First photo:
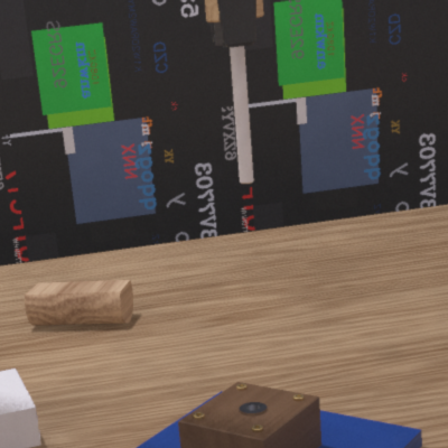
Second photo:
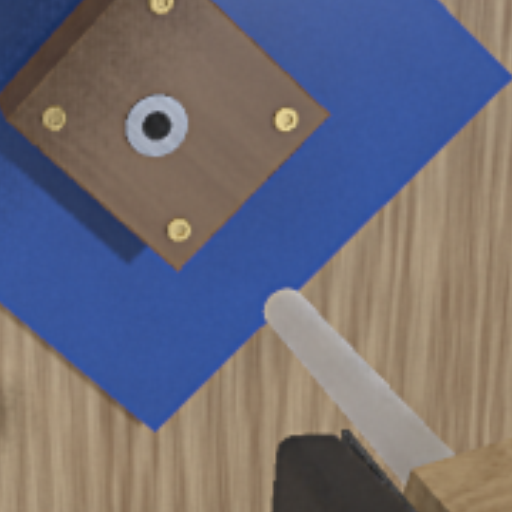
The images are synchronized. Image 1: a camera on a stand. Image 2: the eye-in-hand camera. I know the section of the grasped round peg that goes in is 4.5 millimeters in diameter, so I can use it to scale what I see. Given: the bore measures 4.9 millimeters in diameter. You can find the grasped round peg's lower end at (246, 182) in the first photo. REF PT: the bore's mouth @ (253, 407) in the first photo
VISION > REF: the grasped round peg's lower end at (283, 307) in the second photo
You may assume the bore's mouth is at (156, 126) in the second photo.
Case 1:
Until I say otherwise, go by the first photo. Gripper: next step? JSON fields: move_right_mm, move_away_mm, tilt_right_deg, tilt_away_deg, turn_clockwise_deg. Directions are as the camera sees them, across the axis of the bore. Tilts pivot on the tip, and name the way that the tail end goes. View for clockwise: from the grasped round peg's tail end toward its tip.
{"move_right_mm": -3.5, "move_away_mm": 2.5, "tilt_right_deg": 0, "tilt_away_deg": 0, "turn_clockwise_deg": 0}
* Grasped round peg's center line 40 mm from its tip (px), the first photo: (237, 58)
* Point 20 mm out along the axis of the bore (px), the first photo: (249, 356)
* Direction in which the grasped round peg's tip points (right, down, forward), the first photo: [0.11, 0.94, 0.32]
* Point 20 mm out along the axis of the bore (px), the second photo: (184, 152)
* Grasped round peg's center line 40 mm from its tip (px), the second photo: (427, 468)
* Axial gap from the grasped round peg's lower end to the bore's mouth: 82 mm
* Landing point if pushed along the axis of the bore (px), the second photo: (137, 144)
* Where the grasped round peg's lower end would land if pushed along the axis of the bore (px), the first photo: (262, 409)
